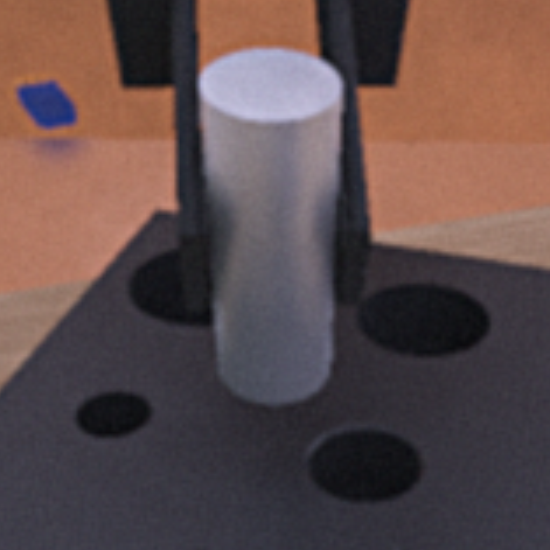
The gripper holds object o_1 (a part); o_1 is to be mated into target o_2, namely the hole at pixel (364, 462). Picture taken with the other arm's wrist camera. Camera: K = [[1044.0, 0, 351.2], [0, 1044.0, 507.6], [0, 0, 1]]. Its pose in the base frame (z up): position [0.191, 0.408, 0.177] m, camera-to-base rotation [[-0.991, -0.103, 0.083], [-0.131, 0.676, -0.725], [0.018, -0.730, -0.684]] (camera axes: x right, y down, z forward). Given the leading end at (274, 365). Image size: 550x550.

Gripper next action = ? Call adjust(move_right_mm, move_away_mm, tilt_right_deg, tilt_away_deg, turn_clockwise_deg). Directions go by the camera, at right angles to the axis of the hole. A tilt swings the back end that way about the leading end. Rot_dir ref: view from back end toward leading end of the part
adjust(16.5, -13.2, -2, 7, 0)

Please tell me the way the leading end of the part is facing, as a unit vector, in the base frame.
[0.04, -0.11, -0.99]

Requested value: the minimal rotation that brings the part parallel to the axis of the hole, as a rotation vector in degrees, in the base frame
[7, 3, 0]

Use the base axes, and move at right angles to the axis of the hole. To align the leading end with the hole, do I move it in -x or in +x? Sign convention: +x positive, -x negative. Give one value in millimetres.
-18.4
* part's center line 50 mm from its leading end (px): (271, 111)
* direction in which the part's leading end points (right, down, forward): [-0.05, 0.64, 0.77]
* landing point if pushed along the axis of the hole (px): (276, 417)
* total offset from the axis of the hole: 21.2 mm
